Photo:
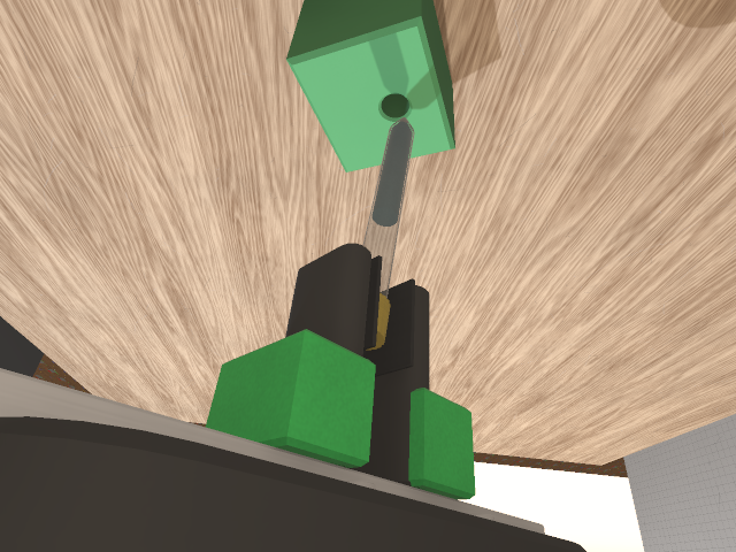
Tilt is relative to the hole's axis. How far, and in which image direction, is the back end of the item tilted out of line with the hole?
5° to the left
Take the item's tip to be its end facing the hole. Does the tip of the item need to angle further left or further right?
Further left
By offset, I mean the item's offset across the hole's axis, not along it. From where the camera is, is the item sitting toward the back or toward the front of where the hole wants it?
back
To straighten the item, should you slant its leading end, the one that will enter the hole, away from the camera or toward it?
toward
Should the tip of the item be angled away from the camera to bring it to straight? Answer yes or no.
no
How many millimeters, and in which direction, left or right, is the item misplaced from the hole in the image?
3.6 mm, right
